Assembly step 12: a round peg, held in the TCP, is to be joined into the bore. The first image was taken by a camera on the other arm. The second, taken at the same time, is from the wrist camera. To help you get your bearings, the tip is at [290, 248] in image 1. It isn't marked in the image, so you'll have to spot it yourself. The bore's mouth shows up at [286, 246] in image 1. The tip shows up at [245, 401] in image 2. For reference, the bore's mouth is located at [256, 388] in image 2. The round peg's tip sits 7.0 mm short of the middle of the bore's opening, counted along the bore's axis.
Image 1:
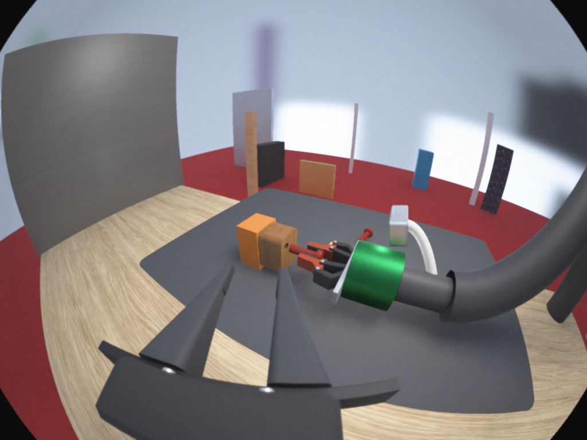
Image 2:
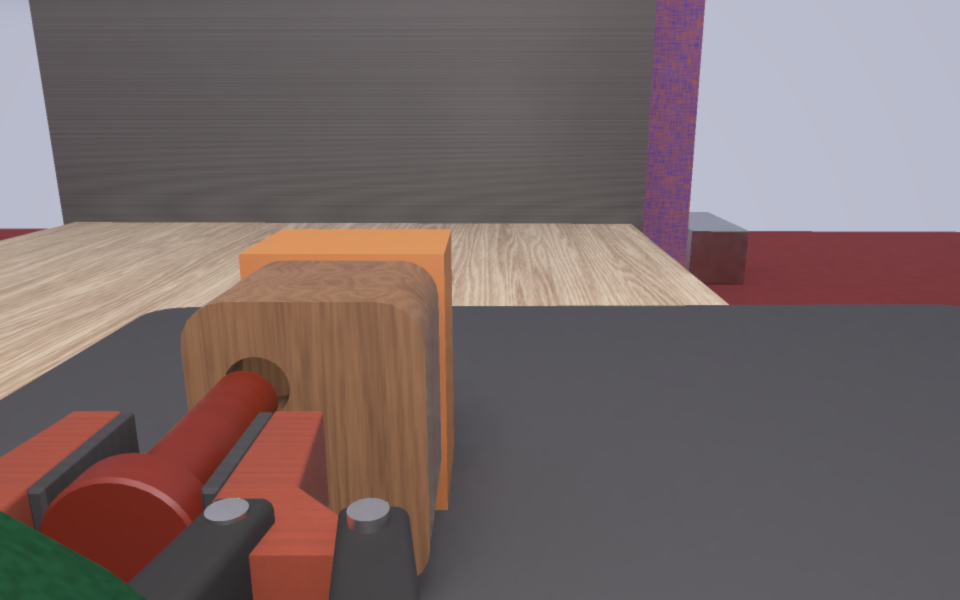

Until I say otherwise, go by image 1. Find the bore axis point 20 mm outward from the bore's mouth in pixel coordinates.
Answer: [298, 251]
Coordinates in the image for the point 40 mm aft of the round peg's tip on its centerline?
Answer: [317, 257]
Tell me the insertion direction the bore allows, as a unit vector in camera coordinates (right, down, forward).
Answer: [-0.88, -0.24, 0.41]
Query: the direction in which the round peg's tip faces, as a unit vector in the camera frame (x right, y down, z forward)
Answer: [-0.88, -0.25, 0.41]
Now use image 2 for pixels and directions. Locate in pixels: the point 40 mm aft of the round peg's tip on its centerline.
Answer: [141, 525]
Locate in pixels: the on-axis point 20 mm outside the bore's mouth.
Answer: [218, 434]
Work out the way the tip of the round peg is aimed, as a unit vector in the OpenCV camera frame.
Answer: [0.00, -0.26, 0.97]
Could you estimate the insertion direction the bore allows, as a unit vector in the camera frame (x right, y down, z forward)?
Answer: [0.00, -0.26, 0.97]
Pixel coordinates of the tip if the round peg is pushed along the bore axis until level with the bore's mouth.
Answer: [257, 386]
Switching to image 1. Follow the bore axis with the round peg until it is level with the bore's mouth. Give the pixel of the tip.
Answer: [286, 246]
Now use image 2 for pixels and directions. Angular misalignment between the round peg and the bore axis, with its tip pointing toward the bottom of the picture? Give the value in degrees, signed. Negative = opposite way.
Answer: -0.1
